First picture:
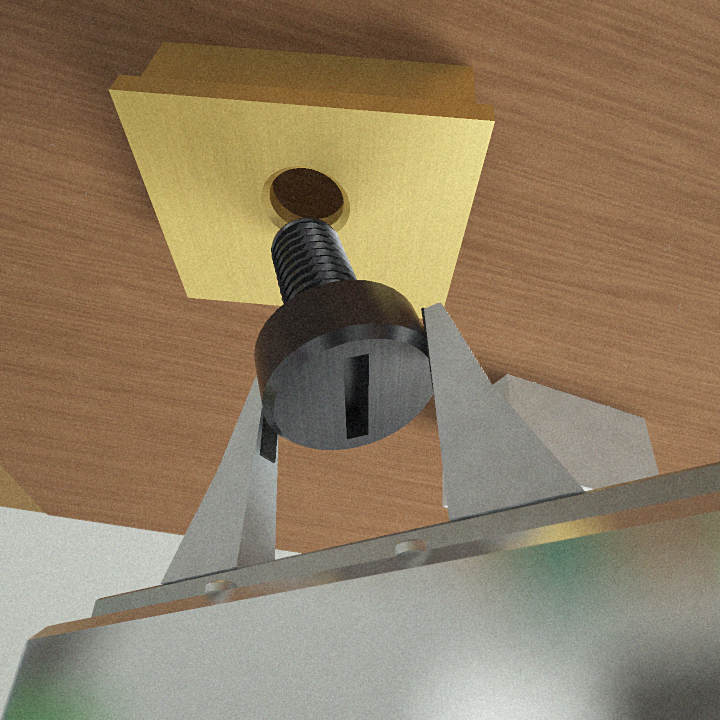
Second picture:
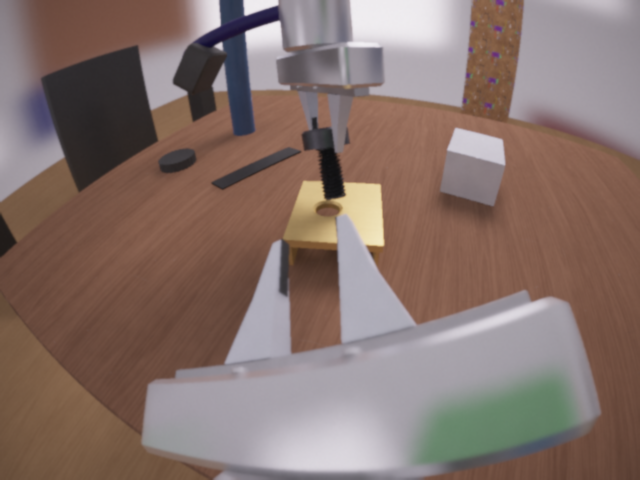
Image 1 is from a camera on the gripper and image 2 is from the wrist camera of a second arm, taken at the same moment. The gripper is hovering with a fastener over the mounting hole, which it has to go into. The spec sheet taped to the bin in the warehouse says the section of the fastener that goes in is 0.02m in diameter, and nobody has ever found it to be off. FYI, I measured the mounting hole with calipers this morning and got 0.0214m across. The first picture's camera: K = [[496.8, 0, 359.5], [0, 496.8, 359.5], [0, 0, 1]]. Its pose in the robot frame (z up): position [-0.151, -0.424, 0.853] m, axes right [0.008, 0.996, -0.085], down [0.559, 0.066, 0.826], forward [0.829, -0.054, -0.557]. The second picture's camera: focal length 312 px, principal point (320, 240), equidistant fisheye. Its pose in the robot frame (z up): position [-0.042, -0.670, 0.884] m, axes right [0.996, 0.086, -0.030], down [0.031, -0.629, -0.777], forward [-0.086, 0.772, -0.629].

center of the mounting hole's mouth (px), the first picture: (305, 205)
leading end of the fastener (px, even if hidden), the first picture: (305, 247)
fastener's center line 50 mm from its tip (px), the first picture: (348, 373)
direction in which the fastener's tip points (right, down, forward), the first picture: [-0.26, -0.70, 0.67]
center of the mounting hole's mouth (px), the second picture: (327, 207)
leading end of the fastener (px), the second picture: (335, 197)
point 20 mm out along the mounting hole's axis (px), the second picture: (327, 187)
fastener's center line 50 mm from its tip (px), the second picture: (325, 137)
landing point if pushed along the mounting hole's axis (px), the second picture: (335, 207)
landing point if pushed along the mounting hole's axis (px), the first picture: (310, 222)
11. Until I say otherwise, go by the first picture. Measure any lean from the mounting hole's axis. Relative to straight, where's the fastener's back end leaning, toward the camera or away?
It's leaning toward the camera.
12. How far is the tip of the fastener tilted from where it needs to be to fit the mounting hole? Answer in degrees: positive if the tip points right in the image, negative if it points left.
-16.6°
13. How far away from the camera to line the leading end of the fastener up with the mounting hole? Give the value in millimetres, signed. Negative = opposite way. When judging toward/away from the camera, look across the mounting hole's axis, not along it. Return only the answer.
-5.7
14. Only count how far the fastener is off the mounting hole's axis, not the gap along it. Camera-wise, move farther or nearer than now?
Nearer
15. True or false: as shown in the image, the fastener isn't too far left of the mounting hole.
True
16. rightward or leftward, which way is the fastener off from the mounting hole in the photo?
rightward
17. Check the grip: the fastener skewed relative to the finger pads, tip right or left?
left
